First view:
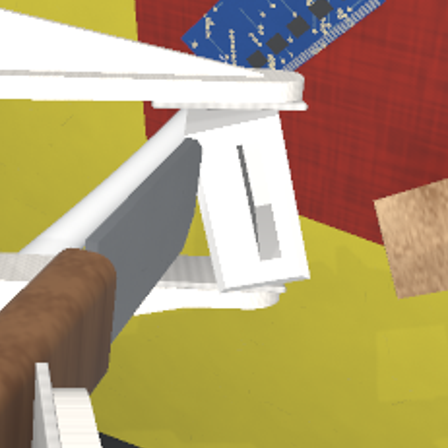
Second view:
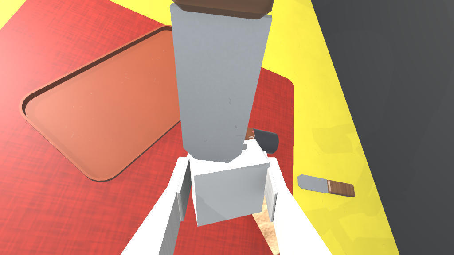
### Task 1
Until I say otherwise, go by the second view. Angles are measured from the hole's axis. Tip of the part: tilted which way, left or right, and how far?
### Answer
3° to the left
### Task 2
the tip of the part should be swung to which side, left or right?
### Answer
right
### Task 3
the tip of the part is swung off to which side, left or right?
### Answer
left
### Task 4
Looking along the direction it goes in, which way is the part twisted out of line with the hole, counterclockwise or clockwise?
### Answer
It's twisted 19° clockwise out of line.
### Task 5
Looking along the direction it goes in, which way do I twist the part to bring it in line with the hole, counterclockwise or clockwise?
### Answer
Twist it 19° counterclockwise.
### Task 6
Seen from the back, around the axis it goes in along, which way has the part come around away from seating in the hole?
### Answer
Clockwise
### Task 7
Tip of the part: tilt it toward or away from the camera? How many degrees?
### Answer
Toward, 14°
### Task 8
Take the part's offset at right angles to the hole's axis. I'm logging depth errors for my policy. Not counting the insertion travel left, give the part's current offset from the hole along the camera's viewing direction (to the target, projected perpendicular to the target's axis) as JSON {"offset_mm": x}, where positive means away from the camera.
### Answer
{"offset_mm": -12.7}
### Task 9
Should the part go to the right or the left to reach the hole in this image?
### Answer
The right
